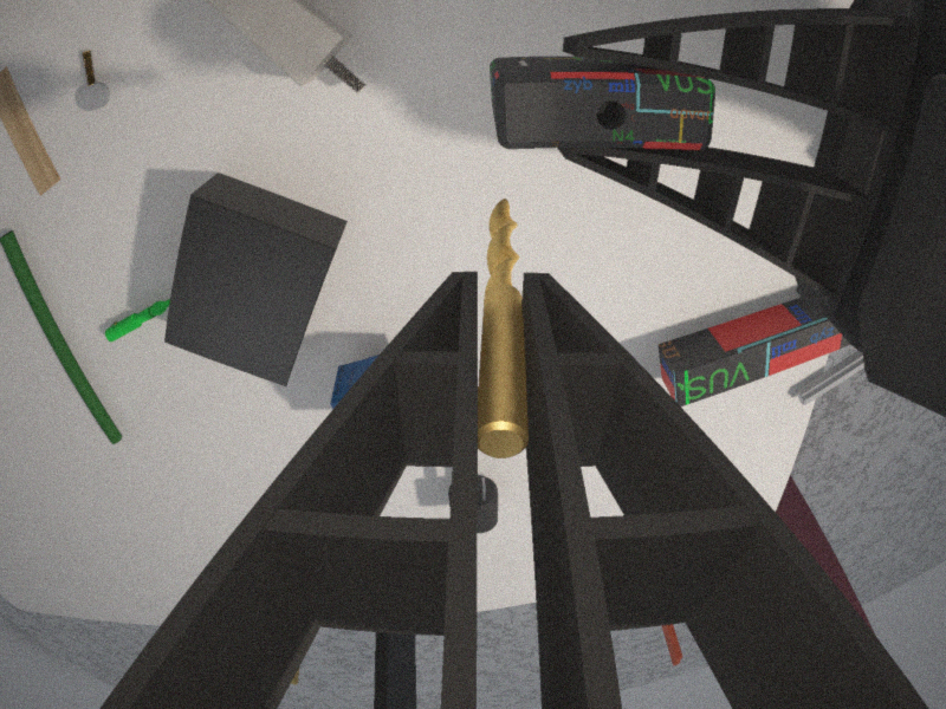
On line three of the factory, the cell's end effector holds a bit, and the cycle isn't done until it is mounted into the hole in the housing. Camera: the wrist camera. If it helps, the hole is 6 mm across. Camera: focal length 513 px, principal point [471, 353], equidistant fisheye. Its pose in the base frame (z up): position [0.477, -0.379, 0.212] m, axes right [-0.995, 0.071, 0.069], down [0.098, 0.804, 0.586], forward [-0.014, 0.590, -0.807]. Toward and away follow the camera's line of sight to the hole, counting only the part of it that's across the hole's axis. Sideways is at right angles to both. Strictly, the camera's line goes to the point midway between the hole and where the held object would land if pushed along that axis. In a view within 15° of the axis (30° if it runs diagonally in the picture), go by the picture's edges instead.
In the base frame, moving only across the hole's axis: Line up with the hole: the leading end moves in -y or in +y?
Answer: -y

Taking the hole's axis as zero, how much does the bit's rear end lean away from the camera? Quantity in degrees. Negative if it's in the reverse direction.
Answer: -1

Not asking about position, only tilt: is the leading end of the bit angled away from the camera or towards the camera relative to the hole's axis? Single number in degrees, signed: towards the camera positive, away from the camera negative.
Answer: -1

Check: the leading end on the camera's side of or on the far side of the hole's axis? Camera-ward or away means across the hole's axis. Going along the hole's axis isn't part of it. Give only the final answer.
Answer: Far side

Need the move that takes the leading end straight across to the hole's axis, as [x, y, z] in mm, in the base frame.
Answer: [-22.1, -19.4, 2.2]

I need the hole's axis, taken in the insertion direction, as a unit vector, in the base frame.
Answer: [-0.08, -0.02, -1.00]

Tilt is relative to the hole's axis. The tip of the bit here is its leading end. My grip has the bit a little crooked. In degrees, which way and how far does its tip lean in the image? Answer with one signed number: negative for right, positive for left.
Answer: -2°

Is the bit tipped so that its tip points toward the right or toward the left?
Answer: Its tip points toward the right.

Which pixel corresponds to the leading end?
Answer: [503, 210]

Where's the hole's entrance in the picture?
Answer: [611, 115]

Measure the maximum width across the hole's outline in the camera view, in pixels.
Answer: 29

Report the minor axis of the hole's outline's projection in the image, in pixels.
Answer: 29

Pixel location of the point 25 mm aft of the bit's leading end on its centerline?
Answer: [503, 266]

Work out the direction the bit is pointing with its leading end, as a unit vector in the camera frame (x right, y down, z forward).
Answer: [0.05, -0.61, 0.79]

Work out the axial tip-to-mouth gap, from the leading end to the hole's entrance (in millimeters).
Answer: 1.2

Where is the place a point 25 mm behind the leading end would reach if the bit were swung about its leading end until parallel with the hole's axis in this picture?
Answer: [510, 267]

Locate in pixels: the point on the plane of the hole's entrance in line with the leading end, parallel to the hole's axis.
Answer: [503, 208]

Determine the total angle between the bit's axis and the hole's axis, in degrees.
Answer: 3
